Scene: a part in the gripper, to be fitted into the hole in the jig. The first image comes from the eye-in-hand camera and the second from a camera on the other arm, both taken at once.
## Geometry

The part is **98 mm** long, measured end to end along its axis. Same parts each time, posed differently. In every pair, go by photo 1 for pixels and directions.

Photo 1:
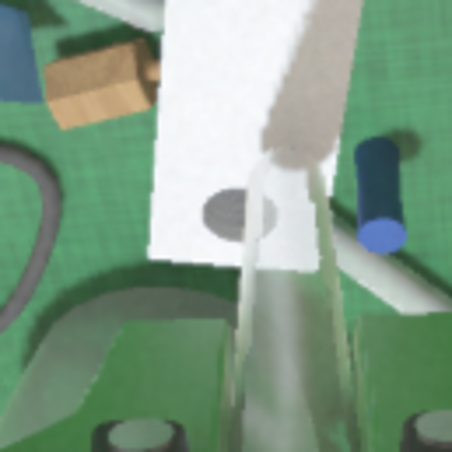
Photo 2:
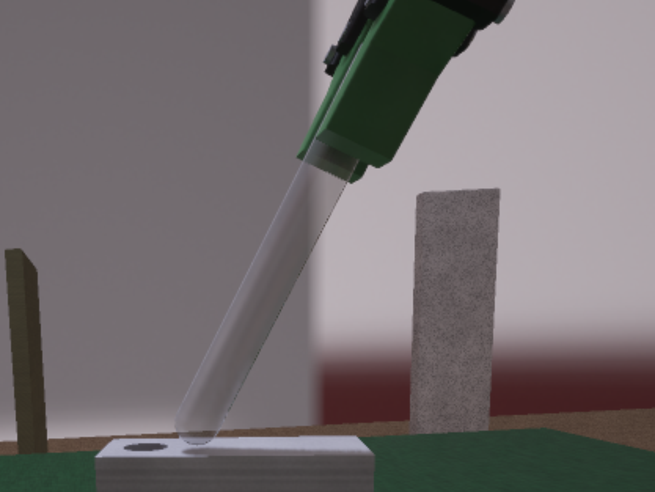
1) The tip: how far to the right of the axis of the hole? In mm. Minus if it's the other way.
7
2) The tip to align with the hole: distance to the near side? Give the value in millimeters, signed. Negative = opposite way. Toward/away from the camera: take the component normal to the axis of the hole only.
-11
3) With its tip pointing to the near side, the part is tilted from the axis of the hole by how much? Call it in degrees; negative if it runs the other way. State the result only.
-28

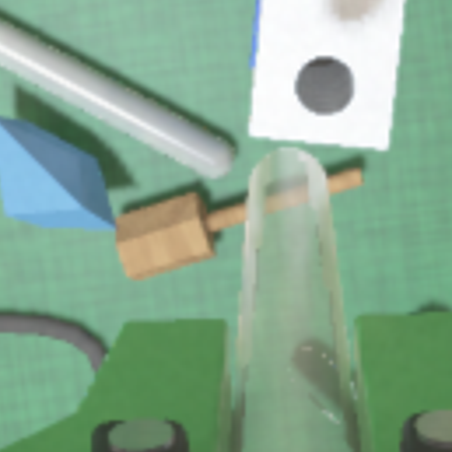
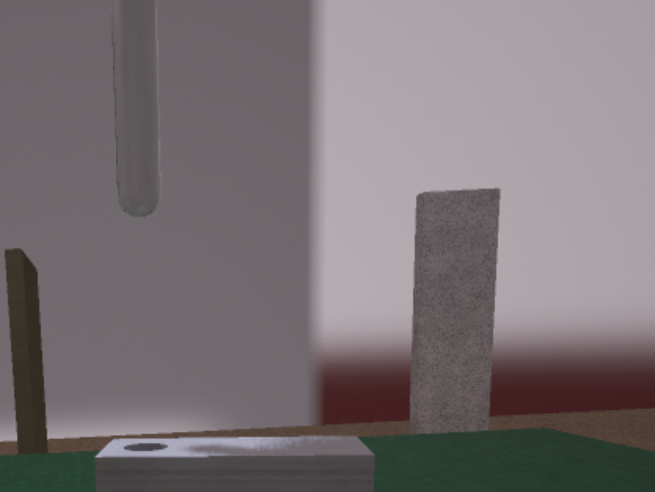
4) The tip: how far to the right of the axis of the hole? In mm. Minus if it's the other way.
-8
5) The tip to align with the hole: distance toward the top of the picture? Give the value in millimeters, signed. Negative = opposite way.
0
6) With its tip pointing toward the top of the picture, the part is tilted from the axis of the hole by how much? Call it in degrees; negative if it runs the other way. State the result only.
0
